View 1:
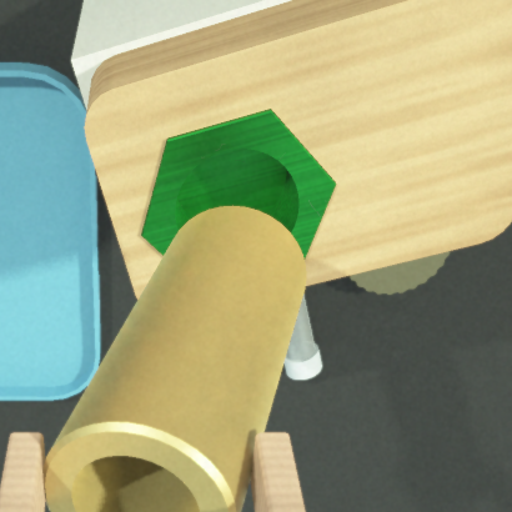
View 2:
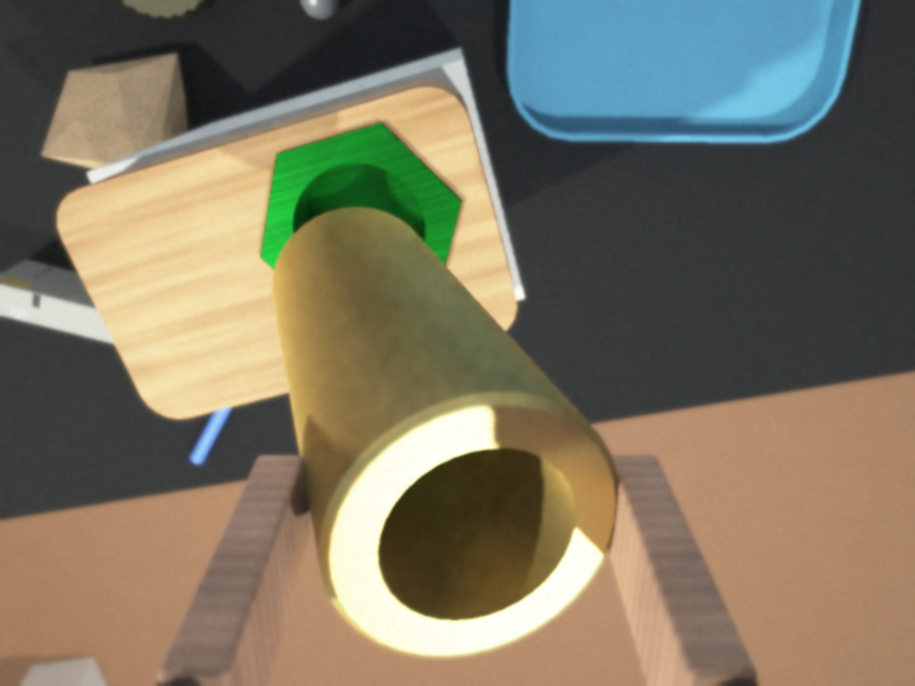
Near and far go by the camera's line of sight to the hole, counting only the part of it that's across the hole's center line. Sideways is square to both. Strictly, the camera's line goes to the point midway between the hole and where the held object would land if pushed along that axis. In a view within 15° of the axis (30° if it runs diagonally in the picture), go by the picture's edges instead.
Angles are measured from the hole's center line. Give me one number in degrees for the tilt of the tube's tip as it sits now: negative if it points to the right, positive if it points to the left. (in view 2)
+15°
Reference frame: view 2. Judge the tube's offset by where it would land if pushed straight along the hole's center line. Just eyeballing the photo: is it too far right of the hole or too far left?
It's too far right.
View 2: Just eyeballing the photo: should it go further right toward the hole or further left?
It should go further left.
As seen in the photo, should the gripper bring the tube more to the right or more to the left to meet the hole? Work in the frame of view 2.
It should bring it more to the left.
